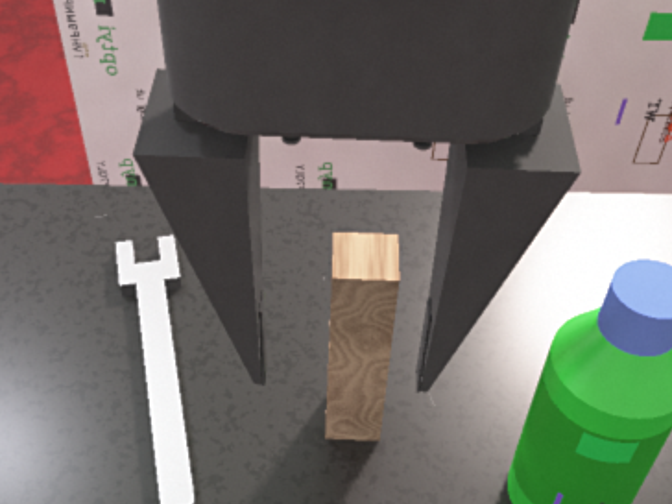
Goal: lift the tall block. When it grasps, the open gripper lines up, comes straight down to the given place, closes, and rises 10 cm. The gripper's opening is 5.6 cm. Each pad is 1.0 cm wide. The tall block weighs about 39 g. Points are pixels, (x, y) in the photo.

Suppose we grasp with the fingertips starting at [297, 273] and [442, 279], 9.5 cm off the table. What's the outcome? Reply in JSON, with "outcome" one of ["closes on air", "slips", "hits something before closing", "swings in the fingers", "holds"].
{"outcome": "holds"}
